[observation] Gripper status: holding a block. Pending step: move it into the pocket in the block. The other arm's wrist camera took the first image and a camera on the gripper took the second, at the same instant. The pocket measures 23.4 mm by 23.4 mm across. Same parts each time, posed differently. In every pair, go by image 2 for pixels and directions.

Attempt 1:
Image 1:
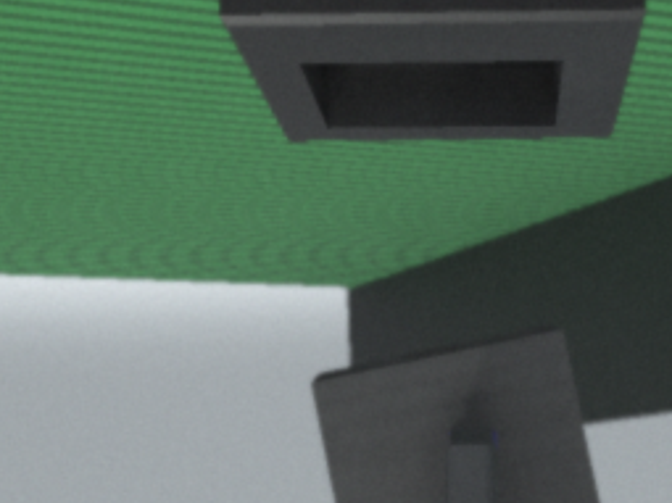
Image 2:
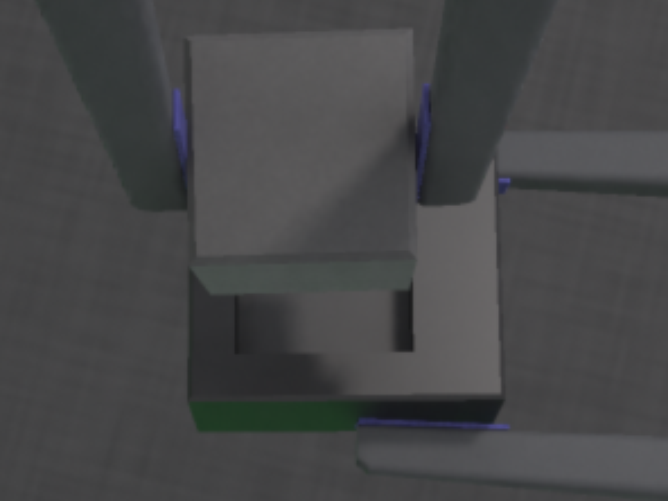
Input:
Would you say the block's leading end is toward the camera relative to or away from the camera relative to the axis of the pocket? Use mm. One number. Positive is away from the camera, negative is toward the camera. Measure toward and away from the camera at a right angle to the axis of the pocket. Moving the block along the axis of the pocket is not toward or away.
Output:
-0.3
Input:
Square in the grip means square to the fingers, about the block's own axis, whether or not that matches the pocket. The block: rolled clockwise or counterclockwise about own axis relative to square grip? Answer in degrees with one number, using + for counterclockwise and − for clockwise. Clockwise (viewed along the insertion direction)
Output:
0
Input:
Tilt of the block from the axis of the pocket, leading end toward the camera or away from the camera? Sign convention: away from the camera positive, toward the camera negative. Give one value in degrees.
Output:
12

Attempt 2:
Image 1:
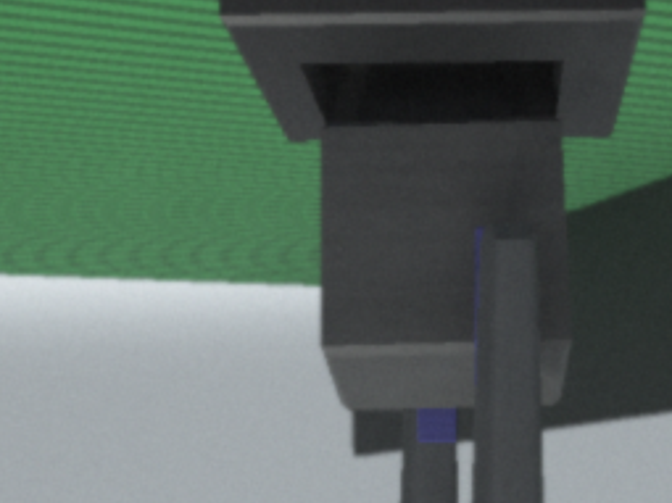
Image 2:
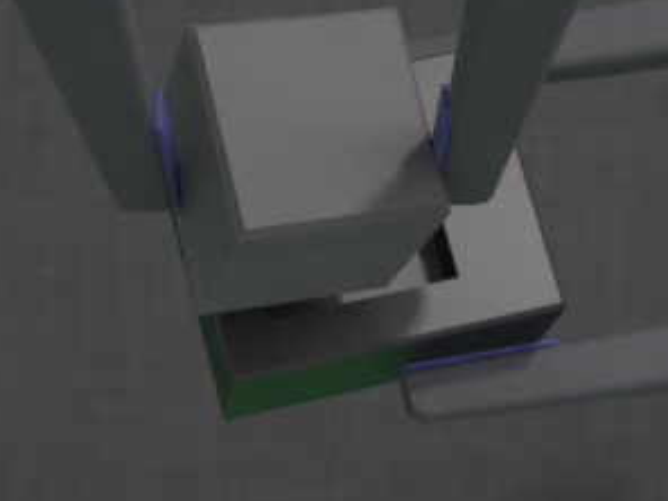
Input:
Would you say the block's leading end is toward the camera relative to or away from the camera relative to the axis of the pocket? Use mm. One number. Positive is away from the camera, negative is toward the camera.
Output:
-4.4
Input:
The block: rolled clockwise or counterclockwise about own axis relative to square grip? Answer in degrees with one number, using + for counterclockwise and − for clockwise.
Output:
13
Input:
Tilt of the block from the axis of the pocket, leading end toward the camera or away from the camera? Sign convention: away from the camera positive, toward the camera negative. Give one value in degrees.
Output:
-3

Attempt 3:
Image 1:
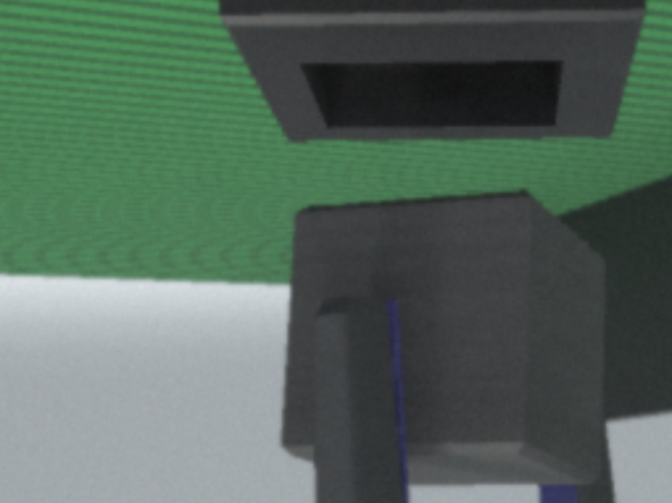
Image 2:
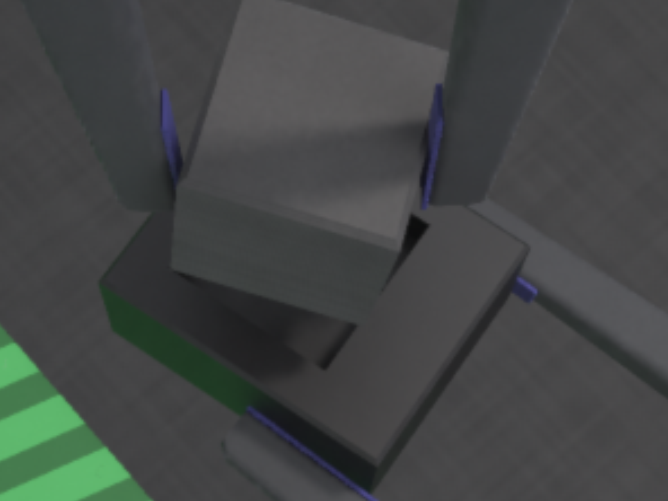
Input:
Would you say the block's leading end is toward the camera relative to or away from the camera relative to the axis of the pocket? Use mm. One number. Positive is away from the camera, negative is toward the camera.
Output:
-1.5
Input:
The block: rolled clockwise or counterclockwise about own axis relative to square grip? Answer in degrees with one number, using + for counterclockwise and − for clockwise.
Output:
-16
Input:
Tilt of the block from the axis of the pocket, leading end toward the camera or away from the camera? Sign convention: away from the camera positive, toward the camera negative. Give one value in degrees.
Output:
1
